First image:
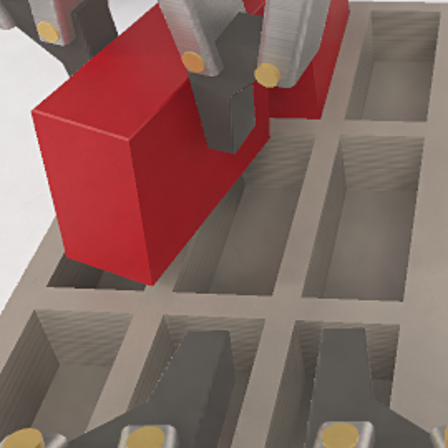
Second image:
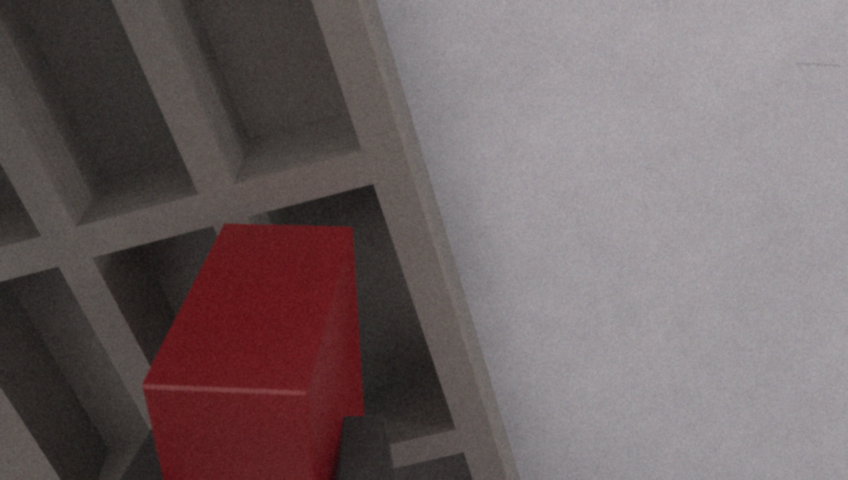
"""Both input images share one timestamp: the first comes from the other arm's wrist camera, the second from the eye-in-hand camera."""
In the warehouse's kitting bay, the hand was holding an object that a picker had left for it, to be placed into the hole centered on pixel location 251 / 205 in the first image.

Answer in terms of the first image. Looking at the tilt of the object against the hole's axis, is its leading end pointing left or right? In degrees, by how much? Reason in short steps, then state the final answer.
Leading end at (176, 194)
30 mm back along its center line: (163, 88)
If it were straight, that would be at (147, 87)
The difference has a component of 15.5 px right
At about 4.98 px/mm, that's 15.5 / 4.98 = 3.1 mm
Its tail end leans asin(3.1 / 30) = 6° that way, so its leading end points left
Answer: 6 degrees left
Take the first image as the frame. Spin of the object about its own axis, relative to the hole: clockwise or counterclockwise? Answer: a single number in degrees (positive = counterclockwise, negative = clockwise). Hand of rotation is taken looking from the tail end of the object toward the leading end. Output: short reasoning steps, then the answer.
Across its leading end, its midline runs from (137, 181) to (217, 206)
Matched to the hole, that would run from (132, 188) to (221, 199)
So it's rolled about 15° clockwise
Answer: -15
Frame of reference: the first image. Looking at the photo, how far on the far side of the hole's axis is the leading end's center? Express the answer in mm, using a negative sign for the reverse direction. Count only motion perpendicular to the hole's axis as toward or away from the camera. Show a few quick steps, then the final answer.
The first image: leading end at (176, 194), hole at (251, 205)
The second image: leading end at (302, 355), hole at (213, 366)
Let g be the gap along the axis, d the offset away from the first image's camera, and s the offset to the right in the first image
s ≈ -15.4 mm
In the first image it looks 6.2 mm out along the axis: 0.75 g + 0.67 d + 0.03 s = 6.2
In the second image it looks 14.0 mm across the axis (right is positive): 0.84 d - 0.54 s = 14.0
Solving: g = 2.8 mm, d = 6.8 mm
Answer: +6.8
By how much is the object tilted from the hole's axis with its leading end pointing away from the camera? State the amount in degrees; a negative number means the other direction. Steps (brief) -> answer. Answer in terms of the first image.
Leading end at (176, 194)
30 mm back along its center line: (163, 88)
If it were straight, that would be at (147, 87)
The difference has a component of 3.3 px towards the camera
At about 2.68 px/mm, that's 3.3 / 2.68 = 1.2 mm
Its tail end leans asin(1.2 / 30) = 2° that way, so its leading end points away from the camera
Answer: +2
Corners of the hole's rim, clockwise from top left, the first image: (233, 131), (316, 134), (272, 296), (171, 292)
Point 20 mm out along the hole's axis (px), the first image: (236, 138)
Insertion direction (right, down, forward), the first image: [0.03, 0.77, 0.64]
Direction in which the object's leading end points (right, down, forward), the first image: [-0.08, 0.76, 0.64]
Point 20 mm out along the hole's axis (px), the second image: (192, 444)
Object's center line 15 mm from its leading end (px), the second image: (284, 414)
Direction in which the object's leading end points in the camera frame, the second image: [0.07, -0.52, 0.85]
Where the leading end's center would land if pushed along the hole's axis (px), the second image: (303, 345)
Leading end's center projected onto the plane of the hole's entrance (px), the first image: (179, 203)
